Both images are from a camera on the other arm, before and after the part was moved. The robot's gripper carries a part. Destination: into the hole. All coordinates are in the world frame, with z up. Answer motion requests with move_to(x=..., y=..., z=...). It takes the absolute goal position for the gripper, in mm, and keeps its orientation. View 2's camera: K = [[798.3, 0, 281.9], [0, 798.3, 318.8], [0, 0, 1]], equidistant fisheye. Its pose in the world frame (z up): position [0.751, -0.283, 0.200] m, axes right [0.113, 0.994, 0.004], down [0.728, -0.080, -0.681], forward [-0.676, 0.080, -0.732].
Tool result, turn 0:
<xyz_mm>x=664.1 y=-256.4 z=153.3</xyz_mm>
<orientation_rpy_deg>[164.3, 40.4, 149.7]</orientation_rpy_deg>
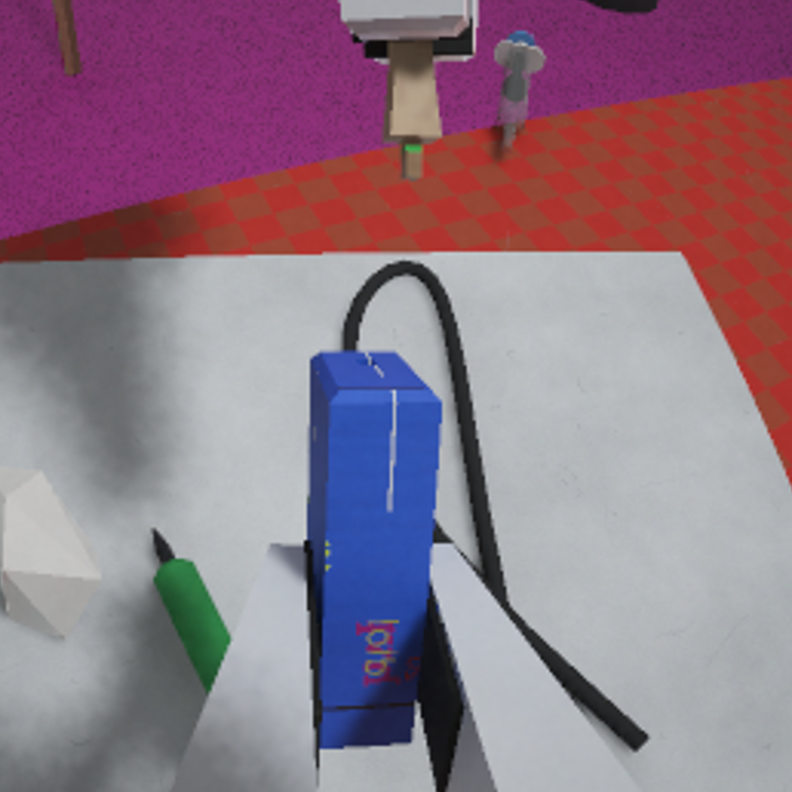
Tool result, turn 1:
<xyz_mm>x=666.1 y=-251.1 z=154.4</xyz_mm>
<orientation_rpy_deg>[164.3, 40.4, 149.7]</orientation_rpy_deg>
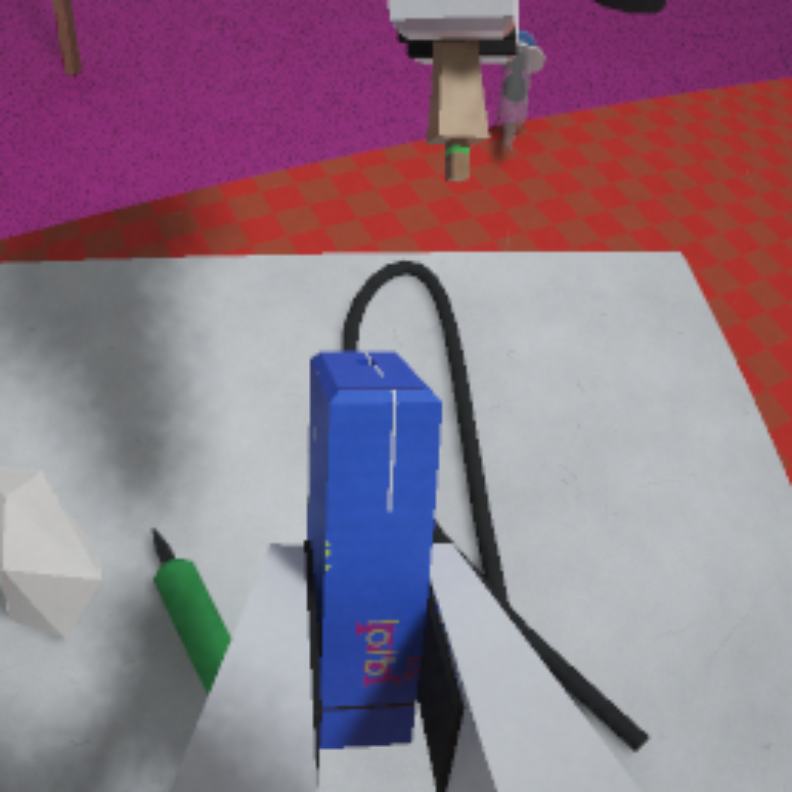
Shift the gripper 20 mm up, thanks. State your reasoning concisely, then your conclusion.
Now at x=666.1 y=-251.1 z=154.4
Move by x=0.0 y=0.0 z=20.0
x: 666.1 + 0.0 = 666.1
y: -251.1 + 0.0 = -251.1
z: 154.4 + 20.0 = 174.4
Answer: move_to(x=666.1, y=-251.1, z=174.4)
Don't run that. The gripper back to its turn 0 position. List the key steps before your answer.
Now at x=666.1 y=-251.1 z=154.4
Move by x=-2.0 y=-5.3 z=-1.1
x: 666.1 - 2.0 = 664.1
y: -251.1 - 5.3 = -256.4
z: 154.4 - 1.1 = 153.3
Answer: move_to(x=664.1, y=-256.4, z=153.3)
